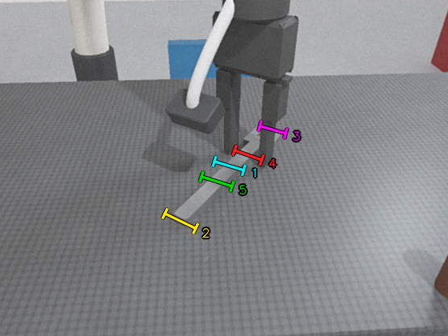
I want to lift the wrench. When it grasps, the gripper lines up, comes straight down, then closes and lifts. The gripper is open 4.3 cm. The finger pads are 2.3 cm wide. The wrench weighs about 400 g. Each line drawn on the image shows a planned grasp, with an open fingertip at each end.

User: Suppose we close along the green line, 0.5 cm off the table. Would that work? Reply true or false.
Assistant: true
